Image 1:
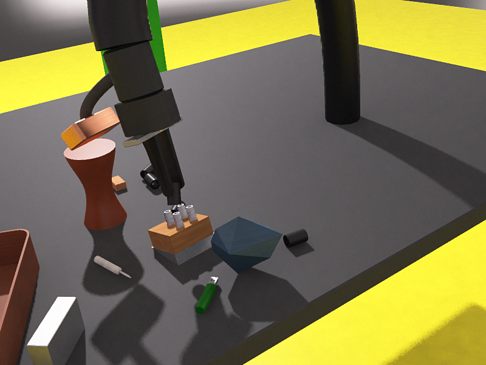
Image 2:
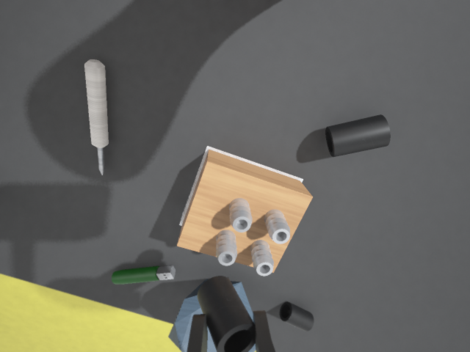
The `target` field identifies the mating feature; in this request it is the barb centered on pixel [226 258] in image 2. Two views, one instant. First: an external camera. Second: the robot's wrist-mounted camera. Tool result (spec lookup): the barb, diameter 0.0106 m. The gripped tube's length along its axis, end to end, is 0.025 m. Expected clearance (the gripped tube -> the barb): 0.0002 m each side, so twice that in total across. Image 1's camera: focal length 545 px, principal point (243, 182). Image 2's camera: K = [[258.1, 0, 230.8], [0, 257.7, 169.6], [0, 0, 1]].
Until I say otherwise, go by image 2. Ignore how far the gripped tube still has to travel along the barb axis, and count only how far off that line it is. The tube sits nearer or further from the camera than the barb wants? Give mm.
Further, 6.4 mm.
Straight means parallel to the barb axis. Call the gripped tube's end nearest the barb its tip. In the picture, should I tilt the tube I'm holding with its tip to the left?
No
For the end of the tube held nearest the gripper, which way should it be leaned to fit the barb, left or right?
left
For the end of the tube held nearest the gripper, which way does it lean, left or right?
right
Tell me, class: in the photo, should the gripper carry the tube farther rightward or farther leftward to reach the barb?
It should carry it farther rightward.
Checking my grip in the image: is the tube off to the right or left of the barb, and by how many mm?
Left, 5.7 mm
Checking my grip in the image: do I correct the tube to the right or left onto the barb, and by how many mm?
Right, 5.7 mm
